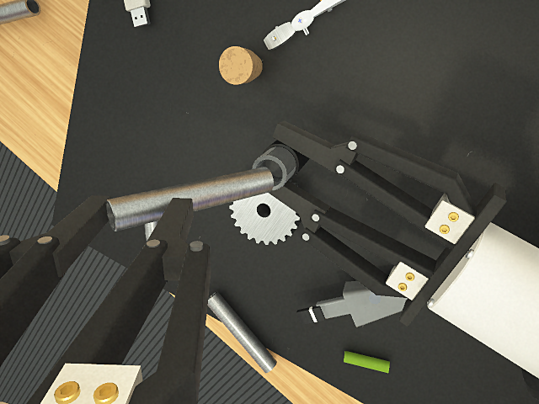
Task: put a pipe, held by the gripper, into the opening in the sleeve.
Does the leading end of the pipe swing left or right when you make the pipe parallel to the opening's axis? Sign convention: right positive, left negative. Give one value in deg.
-34

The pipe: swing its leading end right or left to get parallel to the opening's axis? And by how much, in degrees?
left, 34°

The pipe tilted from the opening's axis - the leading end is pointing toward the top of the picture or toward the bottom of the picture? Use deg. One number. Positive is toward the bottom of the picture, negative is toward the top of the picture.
+1

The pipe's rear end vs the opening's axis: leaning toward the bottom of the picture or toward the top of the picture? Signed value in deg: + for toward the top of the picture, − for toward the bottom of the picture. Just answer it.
+1

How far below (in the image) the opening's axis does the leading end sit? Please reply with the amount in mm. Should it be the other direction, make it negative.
+1.9

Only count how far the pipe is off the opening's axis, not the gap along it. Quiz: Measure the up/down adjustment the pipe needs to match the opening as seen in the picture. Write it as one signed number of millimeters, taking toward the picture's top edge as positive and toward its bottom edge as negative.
+1.9 mm
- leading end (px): (265, 179)
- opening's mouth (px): (268, 173)
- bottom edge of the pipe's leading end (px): (265, 191)
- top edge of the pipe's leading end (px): (266, 167)
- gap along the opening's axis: 5.0 mm
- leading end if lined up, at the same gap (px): (265, 176)
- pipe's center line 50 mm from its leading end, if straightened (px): (226, 218)
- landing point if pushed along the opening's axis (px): (269, 176)
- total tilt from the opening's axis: 35°
